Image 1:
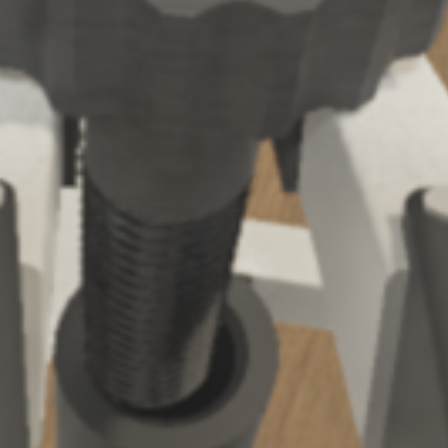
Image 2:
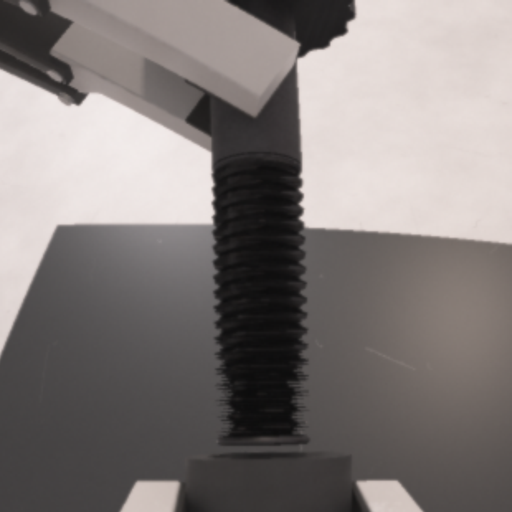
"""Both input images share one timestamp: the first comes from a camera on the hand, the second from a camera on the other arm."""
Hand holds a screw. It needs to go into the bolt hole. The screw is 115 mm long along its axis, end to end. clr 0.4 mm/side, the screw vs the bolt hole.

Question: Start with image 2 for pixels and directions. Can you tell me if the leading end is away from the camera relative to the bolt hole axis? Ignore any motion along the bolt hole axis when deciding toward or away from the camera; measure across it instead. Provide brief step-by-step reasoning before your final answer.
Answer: Image 2: leading end at (263, 444), bolt hole at (268, 455)
Image 1: leading end at (147, 348), bolt hole at (166, 350)
Let g be the gap along the axis, d the offset away from image 2's camera, and s the offset to the right in image 2
s ≈ -0.9 mm
In image 2 it looks 2.3 mm out along the axis: 1.0 g + 0.05 d = 2.3
In image 1 it looks -2.9 mm across the axis (right is positive): -1.0 d - 0.03 s = -2.9
Solving: g = 2.2 mm, d = 2.9 mm
So: yes
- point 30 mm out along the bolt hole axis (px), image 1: (179, 261)
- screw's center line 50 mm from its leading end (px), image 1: (166, 180)
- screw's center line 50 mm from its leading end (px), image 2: (258, 206)
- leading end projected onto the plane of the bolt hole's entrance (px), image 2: (263, 454)
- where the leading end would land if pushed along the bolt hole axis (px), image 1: (146, 353)
